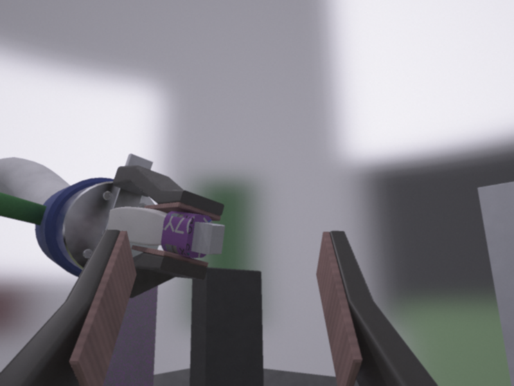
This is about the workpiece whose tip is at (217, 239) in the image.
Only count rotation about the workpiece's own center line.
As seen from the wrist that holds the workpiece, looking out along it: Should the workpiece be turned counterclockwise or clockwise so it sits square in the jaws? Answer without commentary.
Counterclockwise
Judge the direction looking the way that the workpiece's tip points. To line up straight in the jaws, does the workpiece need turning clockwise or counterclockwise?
Counterclockwise
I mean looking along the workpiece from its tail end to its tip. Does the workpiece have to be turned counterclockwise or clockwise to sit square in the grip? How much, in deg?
12° counterclockwise
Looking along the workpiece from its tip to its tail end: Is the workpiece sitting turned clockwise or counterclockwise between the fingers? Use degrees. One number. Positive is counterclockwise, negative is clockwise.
+12
